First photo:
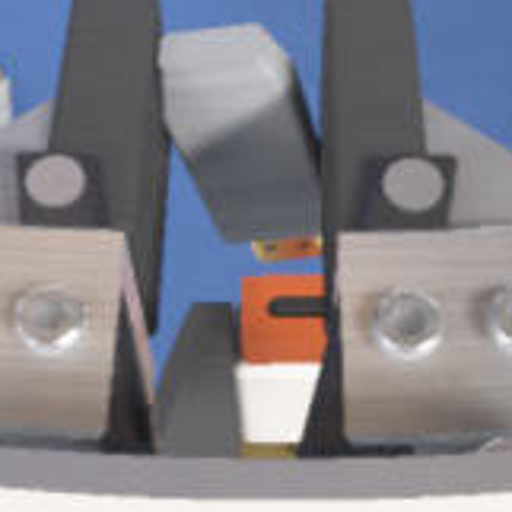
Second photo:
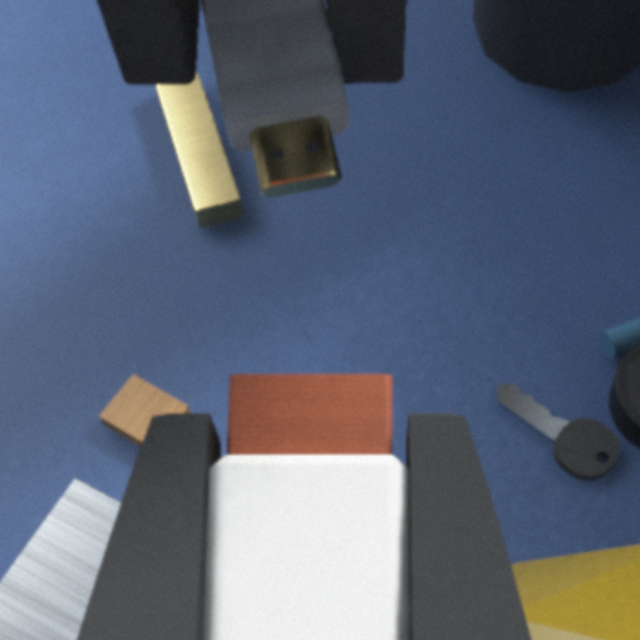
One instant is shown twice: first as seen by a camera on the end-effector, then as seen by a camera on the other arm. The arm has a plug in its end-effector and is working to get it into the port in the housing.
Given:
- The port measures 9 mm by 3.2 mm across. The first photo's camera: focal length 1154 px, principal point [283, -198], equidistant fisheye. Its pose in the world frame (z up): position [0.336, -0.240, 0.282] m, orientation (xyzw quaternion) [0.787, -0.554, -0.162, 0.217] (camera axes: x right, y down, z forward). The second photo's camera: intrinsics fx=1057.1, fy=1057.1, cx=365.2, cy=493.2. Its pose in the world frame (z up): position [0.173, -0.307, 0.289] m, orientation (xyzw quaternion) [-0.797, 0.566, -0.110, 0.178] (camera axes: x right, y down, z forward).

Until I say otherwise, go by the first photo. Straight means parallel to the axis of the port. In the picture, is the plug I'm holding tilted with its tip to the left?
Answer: No
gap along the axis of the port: 21 mm
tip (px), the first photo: [293, 251]
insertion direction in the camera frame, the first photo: [0.00, 0.78, 0.63]
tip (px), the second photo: [301, 186]
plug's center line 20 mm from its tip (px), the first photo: [253, 153]
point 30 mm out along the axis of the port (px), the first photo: [305, 183]
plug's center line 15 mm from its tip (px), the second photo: [275, 63]
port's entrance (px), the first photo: [301, 307]
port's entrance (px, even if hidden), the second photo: [312, 393]
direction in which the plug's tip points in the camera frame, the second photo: [0.20, 0.94, -0.29]
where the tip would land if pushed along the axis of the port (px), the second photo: [297, 380]

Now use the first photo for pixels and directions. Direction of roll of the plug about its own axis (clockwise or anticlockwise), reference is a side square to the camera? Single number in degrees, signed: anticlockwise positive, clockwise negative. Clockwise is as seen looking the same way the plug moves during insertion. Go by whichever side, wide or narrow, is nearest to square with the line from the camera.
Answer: -19
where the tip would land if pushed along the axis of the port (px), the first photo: [292, 329]

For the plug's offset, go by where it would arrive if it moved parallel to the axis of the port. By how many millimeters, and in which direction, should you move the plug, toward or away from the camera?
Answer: 3 mm away from the camera

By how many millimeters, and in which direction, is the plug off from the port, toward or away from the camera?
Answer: 3 mm toward the camera
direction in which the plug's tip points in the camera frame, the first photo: [0.20, 0.77, 0.61]

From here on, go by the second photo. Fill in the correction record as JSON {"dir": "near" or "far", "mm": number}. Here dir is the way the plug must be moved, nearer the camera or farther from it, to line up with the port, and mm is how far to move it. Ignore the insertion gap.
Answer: {"dir": "far", "mm": 3}

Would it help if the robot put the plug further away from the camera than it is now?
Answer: Yes

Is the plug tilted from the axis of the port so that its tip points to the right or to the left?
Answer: right

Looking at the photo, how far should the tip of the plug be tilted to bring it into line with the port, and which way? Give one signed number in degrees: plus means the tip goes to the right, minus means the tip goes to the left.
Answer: -12°
